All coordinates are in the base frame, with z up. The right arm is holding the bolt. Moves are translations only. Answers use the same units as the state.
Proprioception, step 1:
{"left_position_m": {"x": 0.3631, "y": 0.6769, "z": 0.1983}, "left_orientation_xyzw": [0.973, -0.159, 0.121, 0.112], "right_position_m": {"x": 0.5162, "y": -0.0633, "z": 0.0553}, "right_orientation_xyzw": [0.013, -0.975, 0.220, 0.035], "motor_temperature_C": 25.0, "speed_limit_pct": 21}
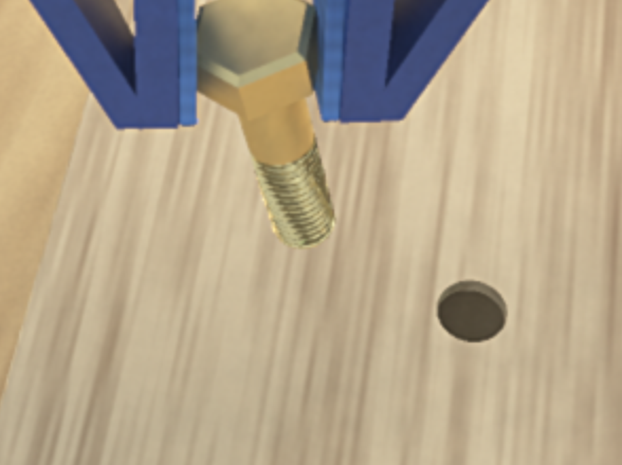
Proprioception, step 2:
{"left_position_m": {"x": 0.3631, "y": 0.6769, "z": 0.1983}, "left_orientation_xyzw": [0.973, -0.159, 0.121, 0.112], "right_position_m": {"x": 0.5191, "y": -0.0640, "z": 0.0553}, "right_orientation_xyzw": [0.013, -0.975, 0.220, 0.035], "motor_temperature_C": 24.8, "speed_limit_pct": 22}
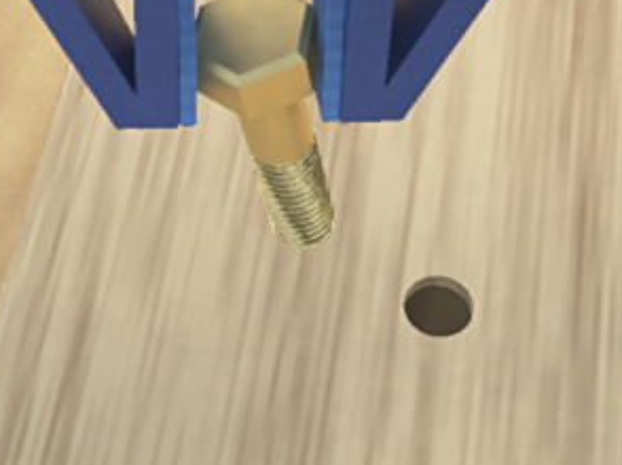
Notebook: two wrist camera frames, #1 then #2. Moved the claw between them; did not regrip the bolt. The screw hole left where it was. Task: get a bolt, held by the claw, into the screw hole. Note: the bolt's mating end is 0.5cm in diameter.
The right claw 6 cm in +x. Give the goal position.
{"x": 0.5791, "y": -0.0640, "z": 0.0553}
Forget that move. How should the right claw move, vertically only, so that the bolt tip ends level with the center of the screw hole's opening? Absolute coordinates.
{"x": 0.5191, "y": -0.0640, "z": 0.0314}
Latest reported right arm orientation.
[0.013, -0.975, 0.220, 0.035]
